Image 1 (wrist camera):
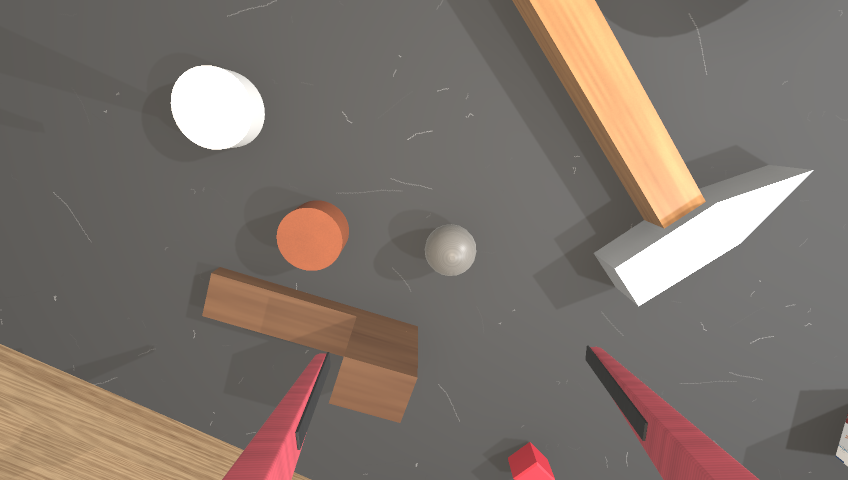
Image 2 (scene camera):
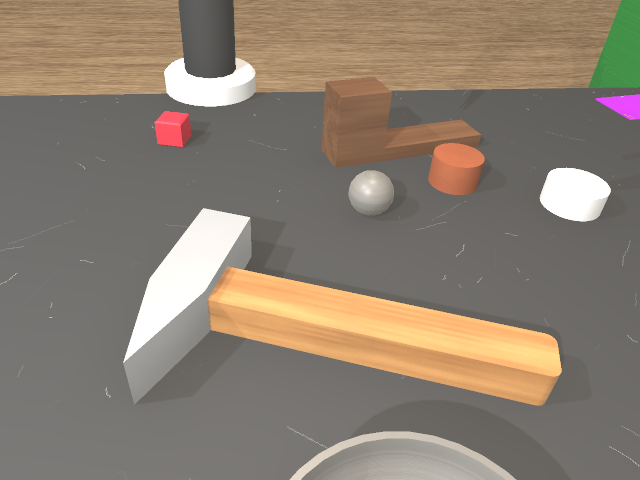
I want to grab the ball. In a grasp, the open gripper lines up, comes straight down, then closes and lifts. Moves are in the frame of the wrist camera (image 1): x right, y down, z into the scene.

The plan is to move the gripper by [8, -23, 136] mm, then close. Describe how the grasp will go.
It's held firmly, and lifts cleanly.

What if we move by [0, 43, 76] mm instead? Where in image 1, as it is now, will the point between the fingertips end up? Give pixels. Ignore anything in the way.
[445, 401]

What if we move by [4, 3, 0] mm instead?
[470, 365]
